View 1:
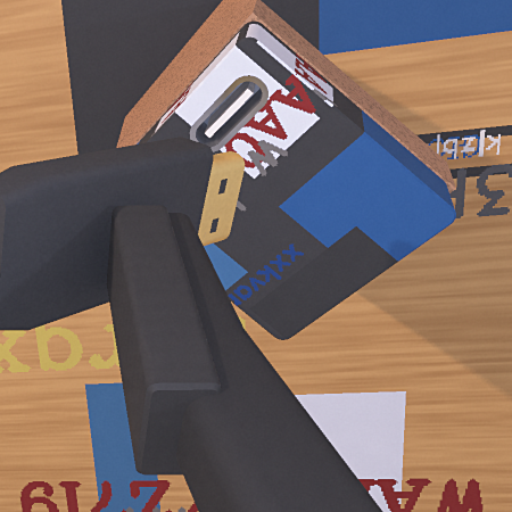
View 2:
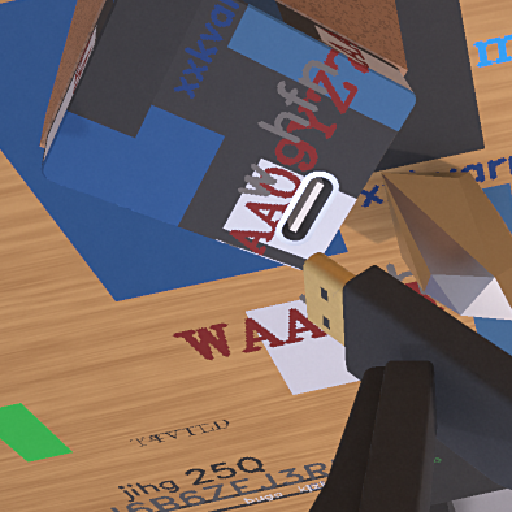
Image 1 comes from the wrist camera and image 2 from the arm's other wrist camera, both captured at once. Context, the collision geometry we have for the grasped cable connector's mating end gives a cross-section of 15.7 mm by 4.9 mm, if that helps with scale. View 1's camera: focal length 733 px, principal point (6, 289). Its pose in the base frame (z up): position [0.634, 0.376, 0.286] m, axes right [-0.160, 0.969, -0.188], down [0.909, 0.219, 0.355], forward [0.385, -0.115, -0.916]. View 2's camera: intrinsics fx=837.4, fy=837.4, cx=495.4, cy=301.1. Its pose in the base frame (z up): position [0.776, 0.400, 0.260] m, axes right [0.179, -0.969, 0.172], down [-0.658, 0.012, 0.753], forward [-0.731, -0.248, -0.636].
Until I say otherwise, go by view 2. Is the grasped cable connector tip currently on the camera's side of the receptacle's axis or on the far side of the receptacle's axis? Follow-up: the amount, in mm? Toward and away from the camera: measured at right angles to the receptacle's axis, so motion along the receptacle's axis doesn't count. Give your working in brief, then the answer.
View 2: tip at (314, 286), receptacle at (307, 209)
View 1: tip at (226, 196), receptacle at (227, 115)
Let g be the gap along the axis, d the offset away from view 2's camera, and s the offset to the right in view 2
s ≈ -2.8 mm
In view 2 it looks 13.5 mm out along the axis: 0.51 g + 0.86 d + 0.01 s = 13.5
In view 1 it looks 13.2 mm out along the axis: 0.33 g - 0.92 d + 0.22 s = 13.2
Solving: g = 32.3 mm, d = -3.4 mm
Answer: 3.4 mm to the camera's side
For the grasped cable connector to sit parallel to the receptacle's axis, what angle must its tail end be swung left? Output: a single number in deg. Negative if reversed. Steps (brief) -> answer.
Tip at (314, 286)
30 mm back along its center line: (439, 375)
If it were straight, that would be at (346, 398)
The difference has a component of 97.1 px right
At about 6.38 px/mm, that's 97.1 / 6.38 = 15.2 mm
Its tail end leans asin(15.2 / 30) = 30° that way, so its tip points left
Answer: +30
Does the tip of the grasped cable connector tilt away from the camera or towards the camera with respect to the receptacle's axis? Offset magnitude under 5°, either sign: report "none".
Towards
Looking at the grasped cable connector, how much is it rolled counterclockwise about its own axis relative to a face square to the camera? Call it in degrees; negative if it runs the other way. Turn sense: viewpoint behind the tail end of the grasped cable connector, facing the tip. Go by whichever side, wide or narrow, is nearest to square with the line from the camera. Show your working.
Across its tip, its midline runs from (304, 293) to (325, 280)
Square to the camera, that would run from (306, 297) to (323, 275)
So it's rolled about 34° clockwise
Answer: -34
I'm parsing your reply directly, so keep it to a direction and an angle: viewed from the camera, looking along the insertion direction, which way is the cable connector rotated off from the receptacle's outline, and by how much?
counterclockwise 35°
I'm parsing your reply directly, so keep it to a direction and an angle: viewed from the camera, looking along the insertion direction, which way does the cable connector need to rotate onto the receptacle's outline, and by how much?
clockwise 35°
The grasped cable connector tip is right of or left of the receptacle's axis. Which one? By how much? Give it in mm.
2.8 mm left
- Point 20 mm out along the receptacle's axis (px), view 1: (217, 151)
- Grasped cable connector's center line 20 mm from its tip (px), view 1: (148, 216)
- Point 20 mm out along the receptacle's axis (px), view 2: (323, 260)
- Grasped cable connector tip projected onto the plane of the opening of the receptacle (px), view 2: (290, 199)
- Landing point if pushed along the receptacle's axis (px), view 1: (241, 130)
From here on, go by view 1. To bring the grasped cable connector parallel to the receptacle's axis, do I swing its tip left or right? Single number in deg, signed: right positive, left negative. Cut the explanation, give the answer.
-32
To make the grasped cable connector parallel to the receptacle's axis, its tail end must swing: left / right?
Right
